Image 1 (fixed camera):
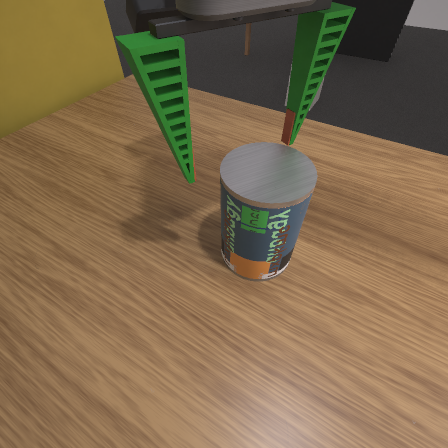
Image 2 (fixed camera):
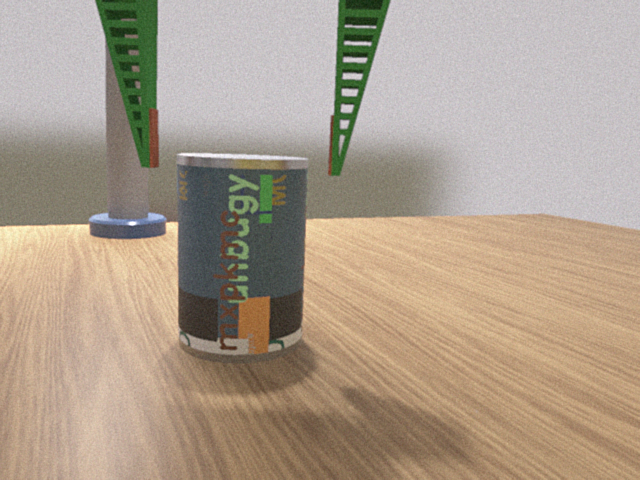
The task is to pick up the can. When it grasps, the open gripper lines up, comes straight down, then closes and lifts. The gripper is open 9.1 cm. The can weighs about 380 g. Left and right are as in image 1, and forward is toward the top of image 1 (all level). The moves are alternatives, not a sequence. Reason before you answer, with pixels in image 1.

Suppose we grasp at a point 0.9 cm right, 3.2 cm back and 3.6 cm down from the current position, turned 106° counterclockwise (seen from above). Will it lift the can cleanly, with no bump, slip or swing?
Open fingertips: (214, 191) and (297, 245)
Their height above the table: 6.8 cm
Way in: clear.
The fingers overlap it by 4.2 cm from their tips.
Width at the pads: 7.0 cm
Once gripped, the pads press on it about 15° from head-on.
Weight: about 380 g
Center of mass: (260, 216), 1.4 cm horizontally from the middle of where it's gripped
The pads can hold that.
Answer: Yes

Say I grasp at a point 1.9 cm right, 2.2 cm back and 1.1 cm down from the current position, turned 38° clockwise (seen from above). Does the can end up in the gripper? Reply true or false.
Open fingertips: (211, 182) and (322, 191)
Their height above the table: 9.2 cm
Way in: clear.
The fingers overlap it by 1.8 cm from their tips.
Width at the pads: 7.3 cm
Once gripped, the pads press on it head-on.
Weight: about 380 g
Center of mass: (260, 216), 0.1 cm horizontally from the middle of where it's gripped
The pads can hold that.
Answer: true
